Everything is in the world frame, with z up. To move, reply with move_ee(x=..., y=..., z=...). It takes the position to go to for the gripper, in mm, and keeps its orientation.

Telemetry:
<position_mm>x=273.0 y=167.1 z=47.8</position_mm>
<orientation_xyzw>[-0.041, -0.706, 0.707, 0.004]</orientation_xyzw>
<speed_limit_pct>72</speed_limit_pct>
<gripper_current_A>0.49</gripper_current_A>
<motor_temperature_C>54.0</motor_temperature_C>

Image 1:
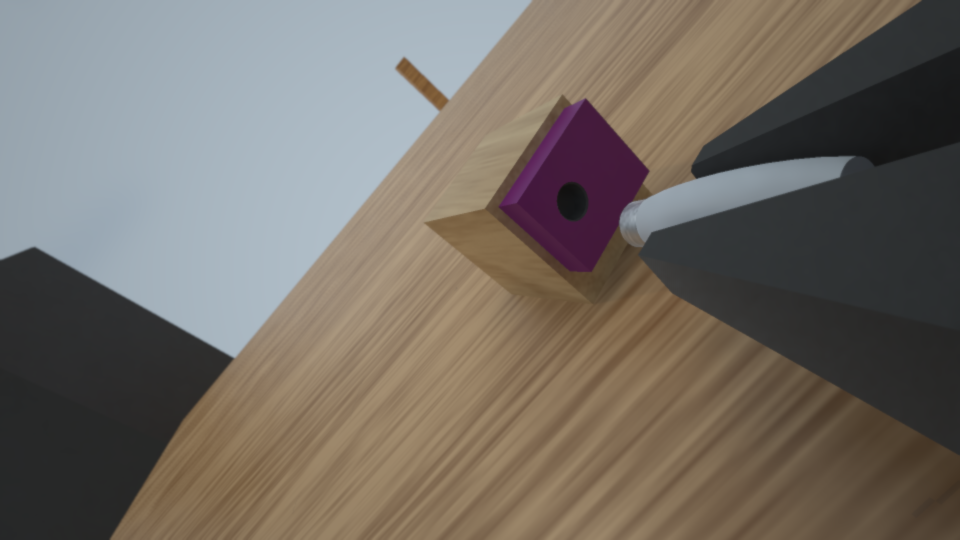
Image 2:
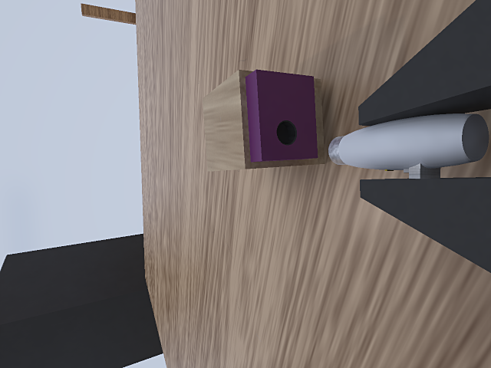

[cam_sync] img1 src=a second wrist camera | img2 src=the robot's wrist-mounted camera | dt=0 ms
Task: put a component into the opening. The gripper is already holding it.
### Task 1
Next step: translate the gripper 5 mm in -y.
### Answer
move_ee(x=273.0, y=162.1, z=47.8)
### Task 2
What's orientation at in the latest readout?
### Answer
[-0.041, -0.706, 0.707, 0.004]
